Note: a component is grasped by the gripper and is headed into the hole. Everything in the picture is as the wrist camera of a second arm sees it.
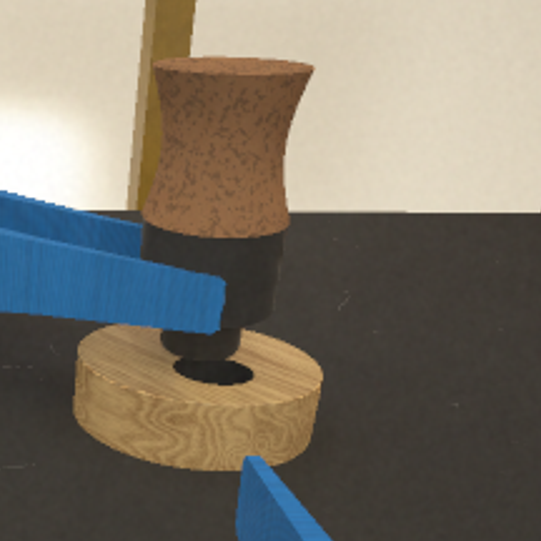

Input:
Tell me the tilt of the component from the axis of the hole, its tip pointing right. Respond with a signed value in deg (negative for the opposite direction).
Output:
1.0
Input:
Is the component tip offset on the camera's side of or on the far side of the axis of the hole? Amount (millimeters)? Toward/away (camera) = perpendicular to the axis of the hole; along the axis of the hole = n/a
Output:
Can't tell exactly from this view: probably between 4.0 mm to the camera's side and 7.0 mm to the far side. I'd look again from closer, or from another side.
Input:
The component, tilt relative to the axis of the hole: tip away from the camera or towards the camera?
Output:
away
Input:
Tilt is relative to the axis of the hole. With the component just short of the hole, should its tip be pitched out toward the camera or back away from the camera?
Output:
Out toward the camera
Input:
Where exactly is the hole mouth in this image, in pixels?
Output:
(213, 370)
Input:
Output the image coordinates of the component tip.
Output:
(199, 344)
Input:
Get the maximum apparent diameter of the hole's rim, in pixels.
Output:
82 px
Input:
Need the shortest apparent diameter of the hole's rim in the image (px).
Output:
28 px
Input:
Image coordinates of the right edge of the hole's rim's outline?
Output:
(254, 375)
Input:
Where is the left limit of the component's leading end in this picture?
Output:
(162, 341)
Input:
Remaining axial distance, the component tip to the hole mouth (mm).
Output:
7.1 mm
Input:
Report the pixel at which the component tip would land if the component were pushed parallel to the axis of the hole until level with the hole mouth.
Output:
(196, 363)
